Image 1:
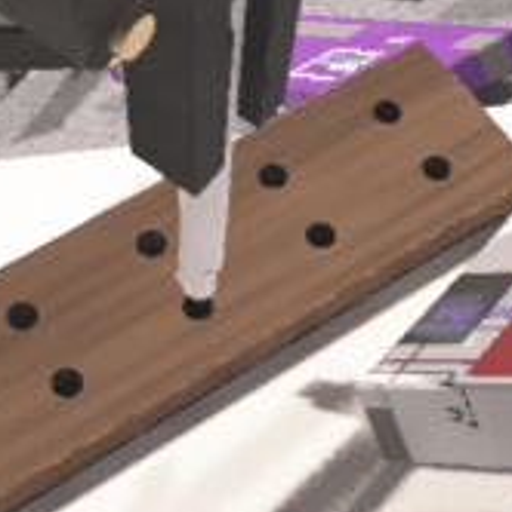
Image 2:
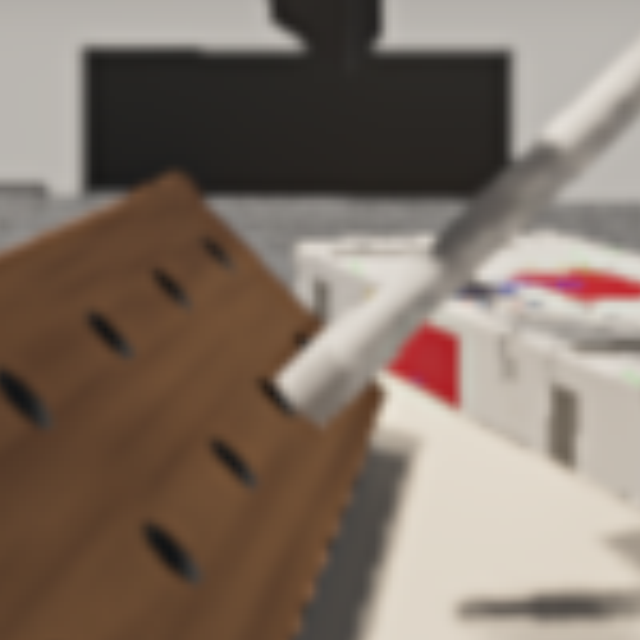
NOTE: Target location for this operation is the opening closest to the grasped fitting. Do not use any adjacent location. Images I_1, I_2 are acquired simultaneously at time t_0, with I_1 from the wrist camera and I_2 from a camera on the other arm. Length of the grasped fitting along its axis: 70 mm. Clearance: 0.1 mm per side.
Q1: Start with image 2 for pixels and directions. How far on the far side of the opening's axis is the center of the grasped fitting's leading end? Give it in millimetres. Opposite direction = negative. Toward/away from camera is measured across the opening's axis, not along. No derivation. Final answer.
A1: -0.1
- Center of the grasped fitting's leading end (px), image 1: (199, 285)
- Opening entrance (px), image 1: (198, 306)
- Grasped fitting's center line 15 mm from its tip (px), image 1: (202, 236)
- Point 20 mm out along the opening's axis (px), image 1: (202, 242)
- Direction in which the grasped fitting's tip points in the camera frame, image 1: [-0.03, 0.54, 0.84]
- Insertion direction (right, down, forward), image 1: [-0.03, 0.54, 0.84]
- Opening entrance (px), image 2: (233, 463)
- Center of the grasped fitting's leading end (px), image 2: (300, 401)
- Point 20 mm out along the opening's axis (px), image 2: (429, 279)
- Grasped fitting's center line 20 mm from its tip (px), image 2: (500, 213)
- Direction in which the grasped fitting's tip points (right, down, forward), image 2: [-0.72, 0.70, 0.06]
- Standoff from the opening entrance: 7.0 mm
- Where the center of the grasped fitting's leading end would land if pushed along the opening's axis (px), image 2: (233, 463)
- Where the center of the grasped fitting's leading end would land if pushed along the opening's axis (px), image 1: (198, 306)
